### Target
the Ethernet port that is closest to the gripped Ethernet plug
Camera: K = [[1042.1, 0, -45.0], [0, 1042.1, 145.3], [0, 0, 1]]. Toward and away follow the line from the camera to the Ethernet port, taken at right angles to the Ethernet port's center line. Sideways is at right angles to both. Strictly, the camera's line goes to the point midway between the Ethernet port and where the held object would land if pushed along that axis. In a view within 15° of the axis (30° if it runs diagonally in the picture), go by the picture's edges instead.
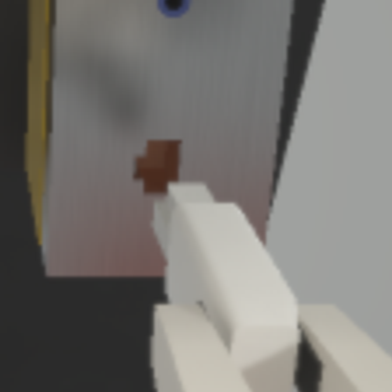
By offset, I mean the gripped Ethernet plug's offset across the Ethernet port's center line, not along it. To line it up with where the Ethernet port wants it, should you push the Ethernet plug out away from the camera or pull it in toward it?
Push out
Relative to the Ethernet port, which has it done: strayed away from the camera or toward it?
toward
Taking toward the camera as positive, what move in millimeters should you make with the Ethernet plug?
-4 mm
